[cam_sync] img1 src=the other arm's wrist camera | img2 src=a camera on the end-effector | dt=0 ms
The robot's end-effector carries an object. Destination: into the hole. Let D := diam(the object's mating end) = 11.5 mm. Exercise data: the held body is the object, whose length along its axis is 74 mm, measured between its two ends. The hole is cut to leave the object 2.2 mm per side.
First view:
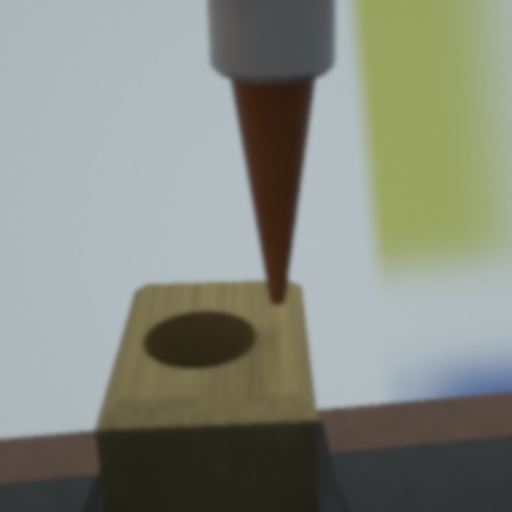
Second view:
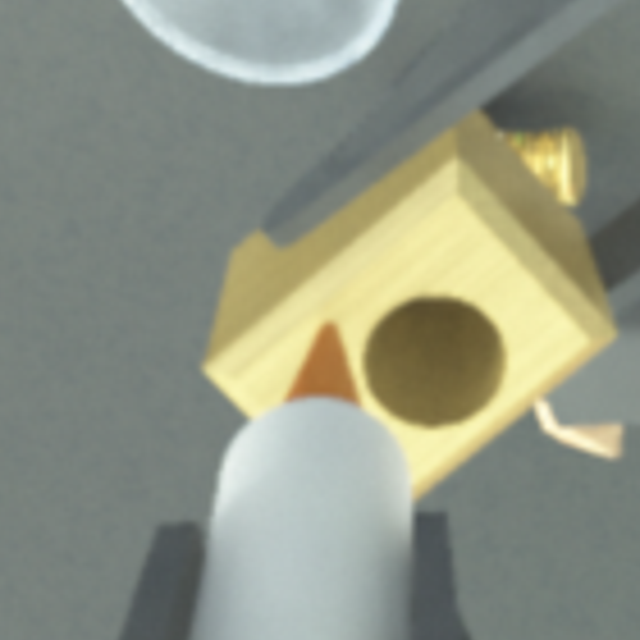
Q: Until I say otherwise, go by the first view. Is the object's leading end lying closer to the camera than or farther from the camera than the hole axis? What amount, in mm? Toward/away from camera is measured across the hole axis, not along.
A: farther, 5 mm
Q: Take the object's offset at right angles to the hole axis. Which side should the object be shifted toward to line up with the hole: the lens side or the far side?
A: the lens side
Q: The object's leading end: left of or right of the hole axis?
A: right
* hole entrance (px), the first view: (200, 338)
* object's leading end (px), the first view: (277, 301)
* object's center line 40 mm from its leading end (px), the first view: (272, 24)
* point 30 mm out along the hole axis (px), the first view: (187, 133)
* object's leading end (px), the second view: (329, 330)
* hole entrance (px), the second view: (434, 362)
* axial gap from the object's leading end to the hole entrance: 3 mm
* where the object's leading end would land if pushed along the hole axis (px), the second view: (329, 321)
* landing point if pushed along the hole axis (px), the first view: (277, 317)
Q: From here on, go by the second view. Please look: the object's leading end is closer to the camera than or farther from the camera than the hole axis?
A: closer
